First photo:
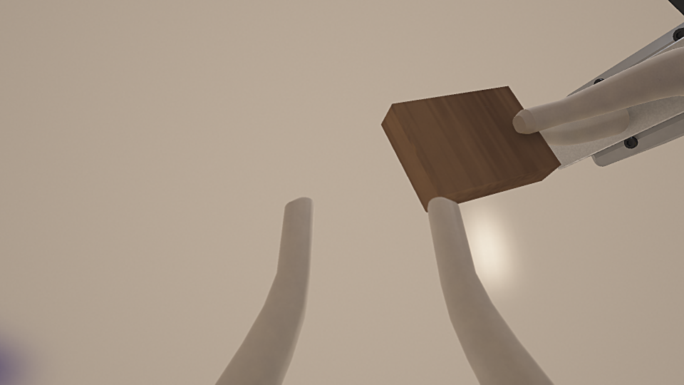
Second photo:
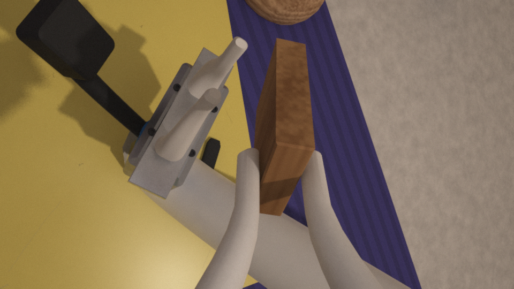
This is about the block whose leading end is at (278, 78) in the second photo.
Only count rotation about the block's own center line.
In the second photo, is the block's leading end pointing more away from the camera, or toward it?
Away

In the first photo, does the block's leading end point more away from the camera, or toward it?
Toward

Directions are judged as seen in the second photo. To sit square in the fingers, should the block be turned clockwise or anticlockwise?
Anticlockwise

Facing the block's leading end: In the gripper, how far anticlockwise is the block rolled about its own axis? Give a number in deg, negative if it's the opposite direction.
11.9
